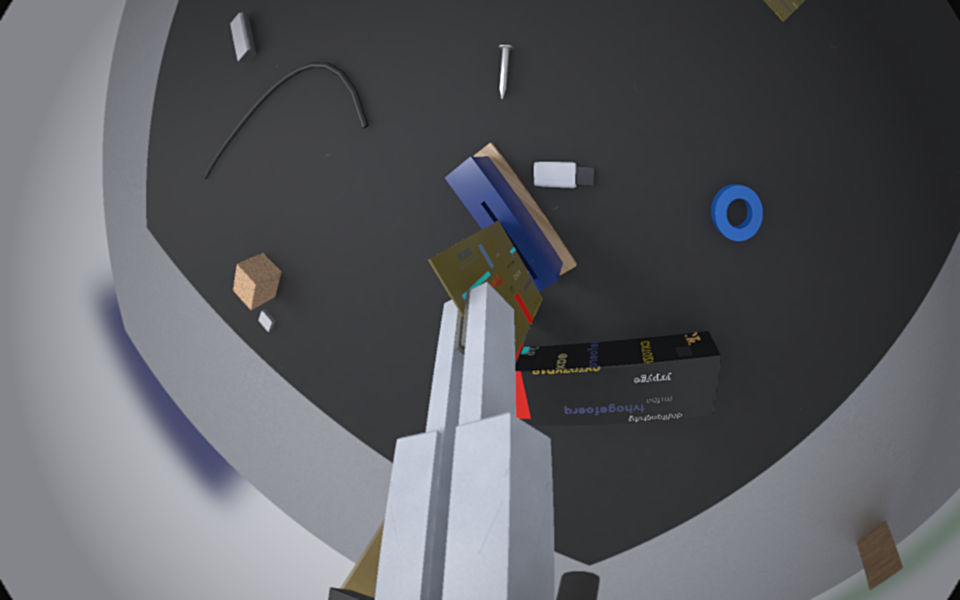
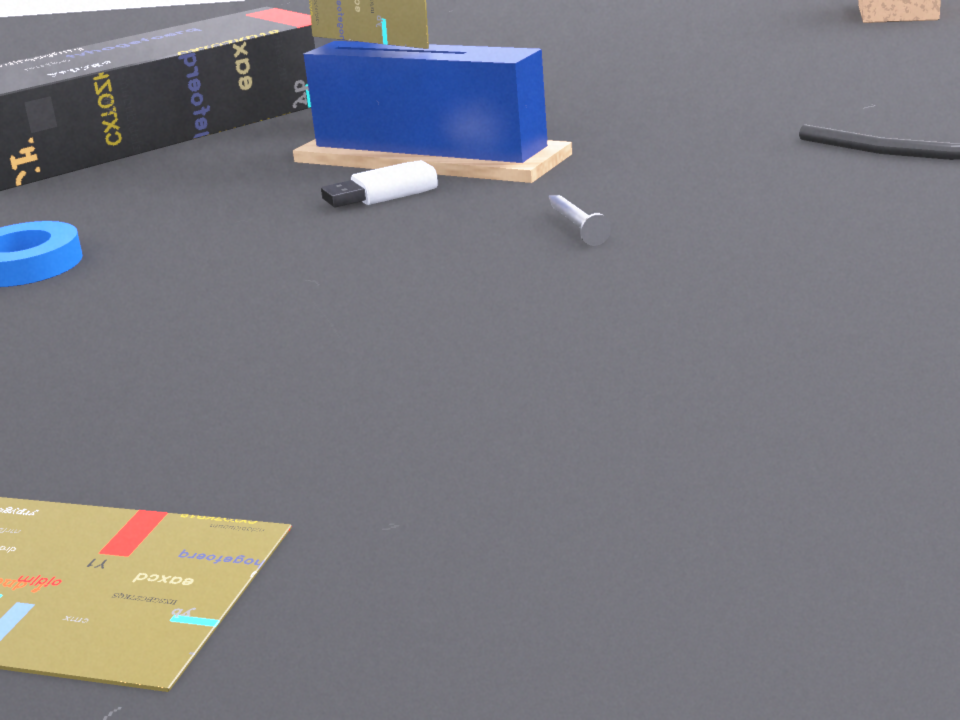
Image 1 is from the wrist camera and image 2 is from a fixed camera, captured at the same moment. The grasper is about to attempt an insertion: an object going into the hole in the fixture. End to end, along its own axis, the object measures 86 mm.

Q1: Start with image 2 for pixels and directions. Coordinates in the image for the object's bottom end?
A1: (369, 42)

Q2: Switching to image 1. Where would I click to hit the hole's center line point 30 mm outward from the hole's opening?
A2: (496, 254)

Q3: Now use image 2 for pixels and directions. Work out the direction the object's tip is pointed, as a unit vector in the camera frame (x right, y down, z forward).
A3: [0.04, 0.90, 0.44]

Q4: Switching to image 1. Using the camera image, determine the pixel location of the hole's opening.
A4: (510, 240)

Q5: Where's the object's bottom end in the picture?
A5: (520, 260)

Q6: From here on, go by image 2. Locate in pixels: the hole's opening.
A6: (398, 50)

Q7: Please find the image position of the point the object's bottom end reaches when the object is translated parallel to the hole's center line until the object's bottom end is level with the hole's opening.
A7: (370, 48)

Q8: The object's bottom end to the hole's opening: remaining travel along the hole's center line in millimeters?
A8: 2.2 mm

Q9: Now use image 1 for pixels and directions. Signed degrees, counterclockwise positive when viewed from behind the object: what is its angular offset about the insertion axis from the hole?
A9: -4.9

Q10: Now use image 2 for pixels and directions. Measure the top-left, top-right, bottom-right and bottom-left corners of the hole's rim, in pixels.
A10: (333, 48), (337, 46), (467, 52), (463, 54)

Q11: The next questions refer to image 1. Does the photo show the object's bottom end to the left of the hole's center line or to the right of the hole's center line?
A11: Right

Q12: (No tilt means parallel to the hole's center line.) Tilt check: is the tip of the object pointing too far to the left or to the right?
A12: right

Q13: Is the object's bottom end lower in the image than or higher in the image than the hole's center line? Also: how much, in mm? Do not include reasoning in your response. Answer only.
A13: 10.8 mm lower

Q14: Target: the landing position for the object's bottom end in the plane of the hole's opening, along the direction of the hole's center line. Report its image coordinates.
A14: (521, 259)

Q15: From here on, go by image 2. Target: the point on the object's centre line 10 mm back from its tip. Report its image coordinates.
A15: (367, 15)

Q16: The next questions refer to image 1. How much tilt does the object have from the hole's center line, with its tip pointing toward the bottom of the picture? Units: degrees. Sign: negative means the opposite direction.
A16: 1.3

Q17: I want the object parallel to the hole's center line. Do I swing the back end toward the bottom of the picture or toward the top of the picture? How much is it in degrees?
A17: 1.3 deg down
